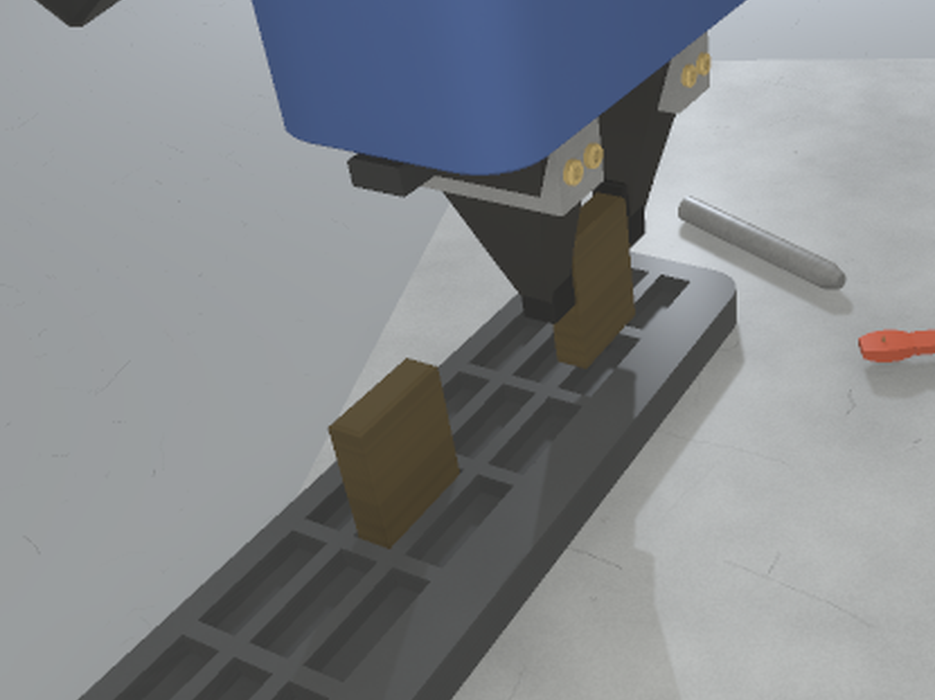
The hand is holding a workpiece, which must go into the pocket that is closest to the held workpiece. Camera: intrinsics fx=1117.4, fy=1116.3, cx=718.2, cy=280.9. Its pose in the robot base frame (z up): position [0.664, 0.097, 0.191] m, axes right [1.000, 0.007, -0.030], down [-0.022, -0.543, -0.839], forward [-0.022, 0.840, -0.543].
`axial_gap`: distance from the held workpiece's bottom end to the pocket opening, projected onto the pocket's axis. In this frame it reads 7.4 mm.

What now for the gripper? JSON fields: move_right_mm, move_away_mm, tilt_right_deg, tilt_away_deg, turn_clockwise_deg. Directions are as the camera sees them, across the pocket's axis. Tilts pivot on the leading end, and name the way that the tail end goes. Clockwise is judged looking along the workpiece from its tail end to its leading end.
{"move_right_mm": 0.0, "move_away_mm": 0.0, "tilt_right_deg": 0, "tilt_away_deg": 0, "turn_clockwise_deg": 0}
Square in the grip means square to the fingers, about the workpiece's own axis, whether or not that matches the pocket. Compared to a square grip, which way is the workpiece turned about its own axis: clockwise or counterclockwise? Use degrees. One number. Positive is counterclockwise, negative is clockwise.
0
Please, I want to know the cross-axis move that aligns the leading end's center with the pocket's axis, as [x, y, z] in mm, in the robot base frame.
[0.0, 0.0, 0.0]
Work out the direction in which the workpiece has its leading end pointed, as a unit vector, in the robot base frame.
[0.00, 0.00, -1.00]
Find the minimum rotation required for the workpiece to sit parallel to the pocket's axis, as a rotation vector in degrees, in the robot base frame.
[0, 0, 0]
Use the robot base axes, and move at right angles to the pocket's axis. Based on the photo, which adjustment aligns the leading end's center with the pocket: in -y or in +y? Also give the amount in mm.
0.0 mm
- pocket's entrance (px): [600, 362]
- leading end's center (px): [597, 340]
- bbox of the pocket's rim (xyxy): [556, 330, 641, 397]
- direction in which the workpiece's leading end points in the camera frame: [0.03, 0.84, 0.54]
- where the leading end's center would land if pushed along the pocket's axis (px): [600, 362]
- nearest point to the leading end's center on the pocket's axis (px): [597, 340]
